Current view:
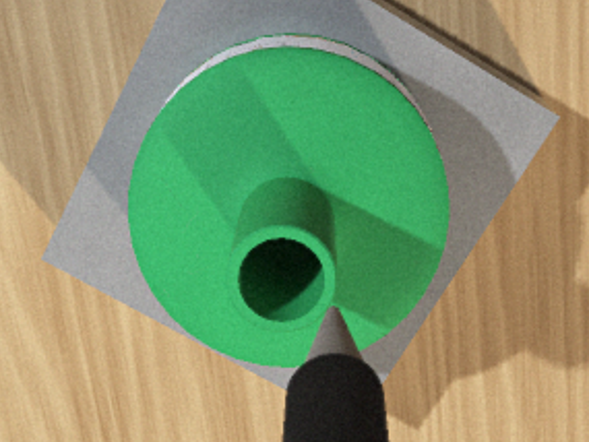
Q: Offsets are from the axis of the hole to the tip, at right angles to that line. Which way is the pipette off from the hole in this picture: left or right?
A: right
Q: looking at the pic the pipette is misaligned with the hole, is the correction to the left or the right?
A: to the left
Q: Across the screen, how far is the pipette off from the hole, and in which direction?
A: 9 mm to the right
